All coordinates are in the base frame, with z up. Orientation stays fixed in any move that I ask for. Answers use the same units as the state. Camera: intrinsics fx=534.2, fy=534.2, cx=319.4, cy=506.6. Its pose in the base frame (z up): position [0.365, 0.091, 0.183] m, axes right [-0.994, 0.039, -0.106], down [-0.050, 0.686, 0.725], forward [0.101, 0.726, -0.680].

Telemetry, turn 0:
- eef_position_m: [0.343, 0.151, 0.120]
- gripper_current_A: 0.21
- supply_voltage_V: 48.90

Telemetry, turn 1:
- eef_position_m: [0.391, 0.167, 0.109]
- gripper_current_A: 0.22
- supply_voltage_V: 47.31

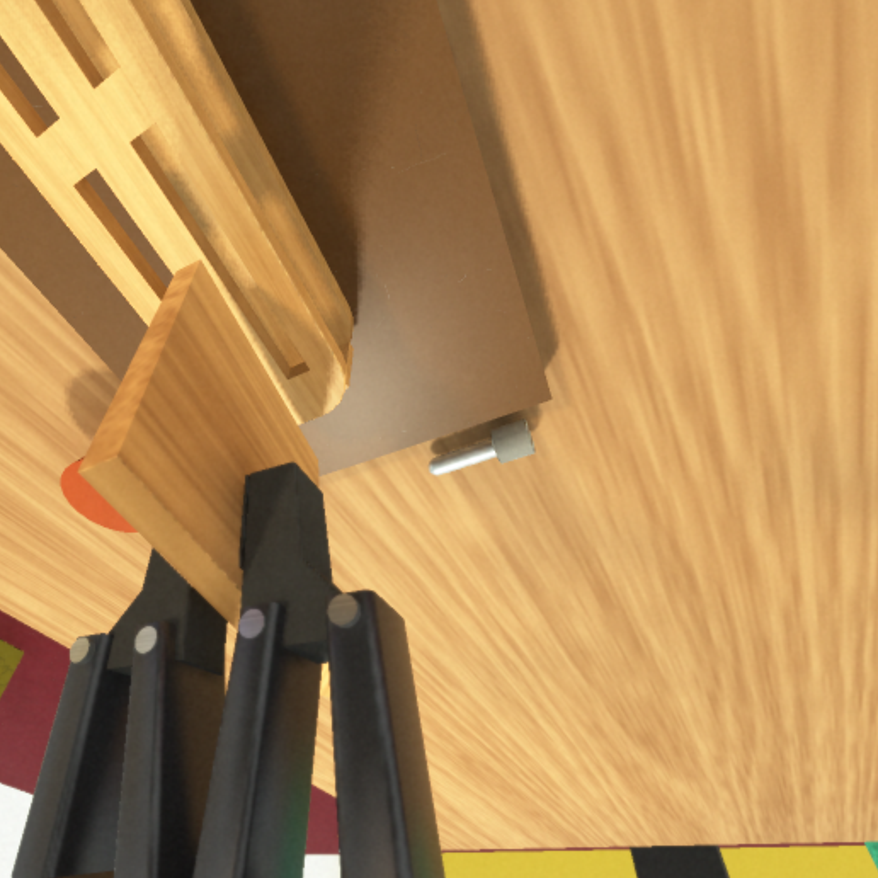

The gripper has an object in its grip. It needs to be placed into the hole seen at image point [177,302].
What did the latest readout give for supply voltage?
47.31 V

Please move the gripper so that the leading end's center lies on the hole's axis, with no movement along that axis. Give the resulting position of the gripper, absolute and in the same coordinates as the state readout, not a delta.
[0.412, 0.151, 0.109]
